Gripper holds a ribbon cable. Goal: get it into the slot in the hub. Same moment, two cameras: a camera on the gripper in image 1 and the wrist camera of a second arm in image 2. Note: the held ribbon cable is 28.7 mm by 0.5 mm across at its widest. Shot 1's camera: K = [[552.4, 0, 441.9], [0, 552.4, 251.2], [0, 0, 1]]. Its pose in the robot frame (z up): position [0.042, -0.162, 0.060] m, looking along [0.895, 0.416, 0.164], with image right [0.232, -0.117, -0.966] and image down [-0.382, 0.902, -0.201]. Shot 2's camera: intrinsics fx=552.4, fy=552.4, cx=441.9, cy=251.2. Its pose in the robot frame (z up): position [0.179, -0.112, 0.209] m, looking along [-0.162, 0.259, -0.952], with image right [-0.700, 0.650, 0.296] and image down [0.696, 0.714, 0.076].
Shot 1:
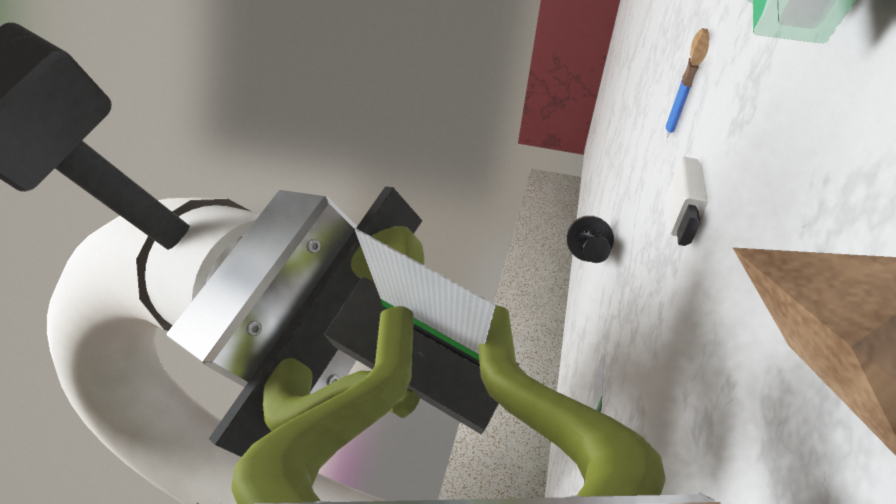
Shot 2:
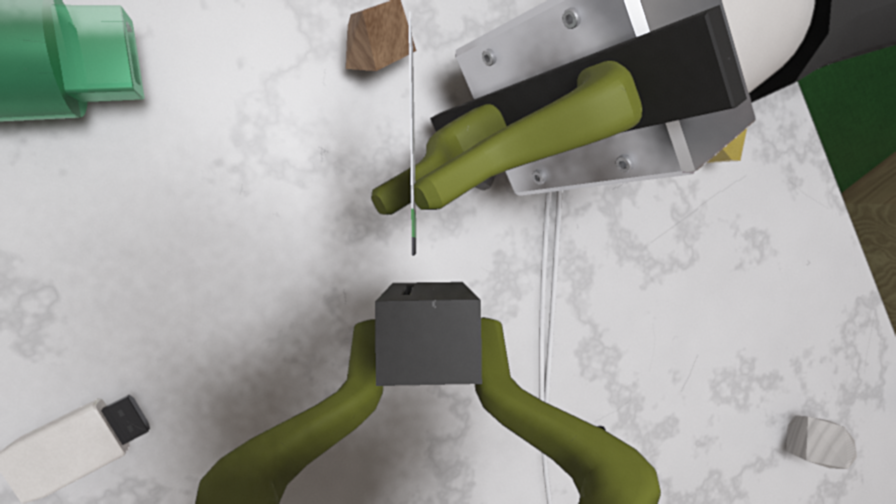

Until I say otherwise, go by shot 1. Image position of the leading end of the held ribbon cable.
(431, 335)
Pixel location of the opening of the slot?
(433, 336)
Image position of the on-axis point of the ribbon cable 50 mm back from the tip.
(423, 268)
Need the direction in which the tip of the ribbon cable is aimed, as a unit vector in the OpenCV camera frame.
[0.01, 0.38, 0.92]
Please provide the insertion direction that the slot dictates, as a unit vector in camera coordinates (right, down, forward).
[0.01, 0.38, 0.93]
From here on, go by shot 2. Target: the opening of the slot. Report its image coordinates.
(408, 289)
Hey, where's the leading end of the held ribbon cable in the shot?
(414, 254)
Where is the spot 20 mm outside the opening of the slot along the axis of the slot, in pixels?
(407, 204)
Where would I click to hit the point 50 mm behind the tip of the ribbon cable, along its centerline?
(411, 42)
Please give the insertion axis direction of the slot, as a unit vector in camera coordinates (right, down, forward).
[0.01, 1.00, 0.01]
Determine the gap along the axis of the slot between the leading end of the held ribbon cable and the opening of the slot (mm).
8.1 mm
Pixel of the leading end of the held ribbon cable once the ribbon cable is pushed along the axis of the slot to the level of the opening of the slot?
(414, 288)
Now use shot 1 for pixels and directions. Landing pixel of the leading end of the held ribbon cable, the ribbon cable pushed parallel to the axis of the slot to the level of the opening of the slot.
(432, 342)
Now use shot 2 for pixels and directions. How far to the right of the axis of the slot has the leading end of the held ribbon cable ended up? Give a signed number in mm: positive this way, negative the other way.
1.6
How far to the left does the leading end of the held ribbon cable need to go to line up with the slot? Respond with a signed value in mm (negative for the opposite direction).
1.6
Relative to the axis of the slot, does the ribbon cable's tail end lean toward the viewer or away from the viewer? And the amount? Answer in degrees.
0°
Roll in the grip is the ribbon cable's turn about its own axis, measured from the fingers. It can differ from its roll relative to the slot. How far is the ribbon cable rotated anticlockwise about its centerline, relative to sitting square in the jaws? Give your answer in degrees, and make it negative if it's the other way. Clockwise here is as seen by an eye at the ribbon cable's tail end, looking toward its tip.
-31
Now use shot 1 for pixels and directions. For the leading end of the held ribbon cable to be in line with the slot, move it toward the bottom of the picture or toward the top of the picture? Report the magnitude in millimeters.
Up, 1.7 mm
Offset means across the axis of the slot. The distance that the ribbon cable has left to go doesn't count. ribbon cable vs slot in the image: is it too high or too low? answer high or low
low
